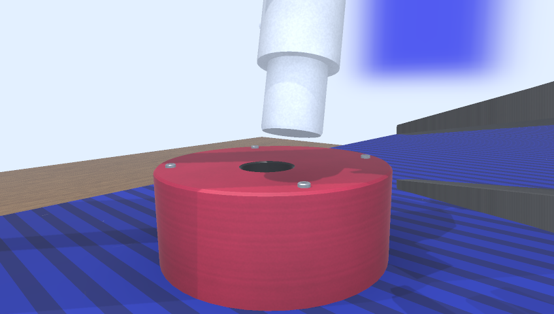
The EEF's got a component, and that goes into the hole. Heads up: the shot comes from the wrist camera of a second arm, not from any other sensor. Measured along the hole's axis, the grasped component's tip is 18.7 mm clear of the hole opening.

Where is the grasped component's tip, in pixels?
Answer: (291, 133)

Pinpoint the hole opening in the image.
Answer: (266, 166)

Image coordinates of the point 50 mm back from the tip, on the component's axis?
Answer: (302, 16)

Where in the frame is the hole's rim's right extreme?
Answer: (293, 165)

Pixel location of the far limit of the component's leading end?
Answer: (289, 136)

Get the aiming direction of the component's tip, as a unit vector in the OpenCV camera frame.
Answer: [-0.10, 0.99, -0.06]

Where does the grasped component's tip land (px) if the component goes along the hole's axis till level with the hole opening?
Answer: (291, 177)

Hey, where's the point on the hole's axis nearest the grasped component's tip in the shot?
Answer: (266, 128)

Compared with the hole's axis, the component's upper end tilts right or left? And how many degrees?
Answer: right, 6 degrees

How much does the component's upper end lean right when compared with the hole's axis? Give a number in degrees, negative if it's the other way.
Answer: 6

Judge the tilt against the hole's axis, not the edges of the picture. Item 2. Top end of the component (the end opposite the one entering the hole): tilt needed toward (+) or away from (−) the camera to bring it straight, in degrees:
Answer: 14°

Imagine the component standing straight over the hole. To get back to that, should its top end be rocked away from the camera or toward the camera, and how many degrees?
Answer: Toward the camera, 14 degrees.

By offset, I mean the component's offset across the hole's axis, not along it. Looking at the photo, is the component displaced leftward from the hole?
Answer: No

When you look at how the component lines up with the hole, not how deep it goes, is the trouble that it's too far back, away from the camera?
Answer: No

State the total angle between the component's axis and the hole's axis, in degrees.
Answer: 15 degrees
